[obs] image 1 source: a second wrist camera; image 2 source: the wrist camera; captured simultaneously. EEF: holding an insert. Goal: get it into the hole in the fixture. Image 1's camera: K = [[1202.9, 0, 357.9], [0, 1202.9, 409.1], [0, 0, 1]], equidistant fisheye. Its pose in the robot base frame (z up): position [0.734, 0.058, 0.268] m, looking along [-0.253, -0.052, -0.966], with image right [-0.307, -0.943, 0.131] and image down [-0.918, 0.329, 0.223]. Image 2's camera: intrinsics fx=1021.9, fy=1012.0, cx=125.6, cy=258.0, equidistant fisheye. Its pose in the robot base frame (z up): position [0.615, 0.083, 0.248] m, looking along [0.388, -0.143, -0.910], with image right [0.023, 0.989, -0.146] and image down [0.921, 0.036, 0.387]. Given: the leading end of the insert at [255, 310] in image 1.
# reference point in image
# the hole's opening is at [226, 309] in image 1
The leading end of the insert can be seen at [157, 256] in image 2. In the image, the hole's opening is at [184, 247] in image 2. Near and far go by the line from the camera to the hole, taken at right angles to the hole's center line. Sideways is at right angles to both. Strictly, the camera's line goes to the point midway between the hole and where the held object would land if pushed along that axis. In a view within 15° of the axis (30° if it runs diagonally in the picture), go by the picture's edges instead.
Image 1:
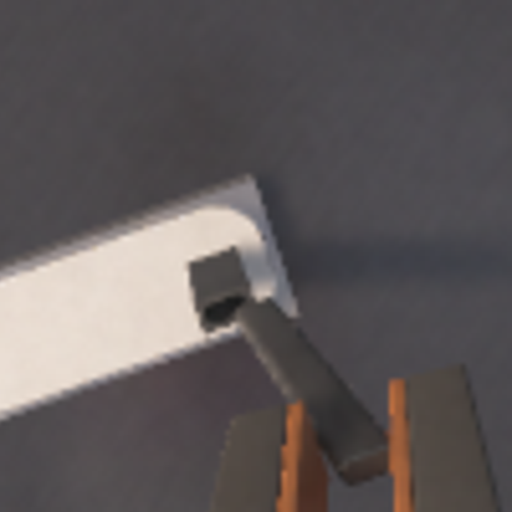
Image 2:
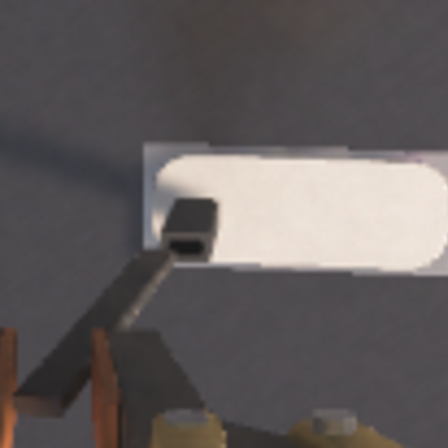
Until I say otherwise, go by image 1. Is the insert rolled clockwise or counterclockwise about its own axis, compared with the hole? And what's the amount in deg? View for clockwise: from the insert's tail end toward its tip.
Hard to tell from this view: somewhere between 6.0° clockwise and 23.0° counterclockwise. I'd look again from closer, or from another side.
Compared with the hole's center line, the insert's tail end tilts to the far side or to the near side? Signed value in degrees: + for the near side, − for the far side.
0.0
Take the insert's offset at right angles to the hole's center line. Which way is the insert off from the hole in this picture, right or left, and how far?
Right, 5.1 mm
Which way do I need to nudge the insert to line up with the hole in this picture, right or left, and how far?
Left, 5.1 mm
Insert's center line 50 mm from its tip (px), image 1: [314, 389]
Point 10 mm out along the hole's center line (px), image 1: [230, 323]
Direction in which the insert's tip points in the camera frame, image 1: [-0.25, -0.31, 0.92]
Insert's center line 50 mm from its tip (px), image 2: [96, 332]
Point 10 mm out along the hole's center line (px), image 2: [180, 259]
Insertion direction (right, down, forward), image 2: [0.15, -0.27, 0.95]
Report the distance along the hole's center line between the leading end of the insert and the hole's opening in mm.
Can't tell exactly at this size: about 0 to 21 mm. A closer look would settle it.
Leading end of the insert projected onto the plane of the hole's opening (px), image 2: [161, 247]
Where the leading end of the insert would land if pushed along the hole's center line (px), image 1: [251, 300]
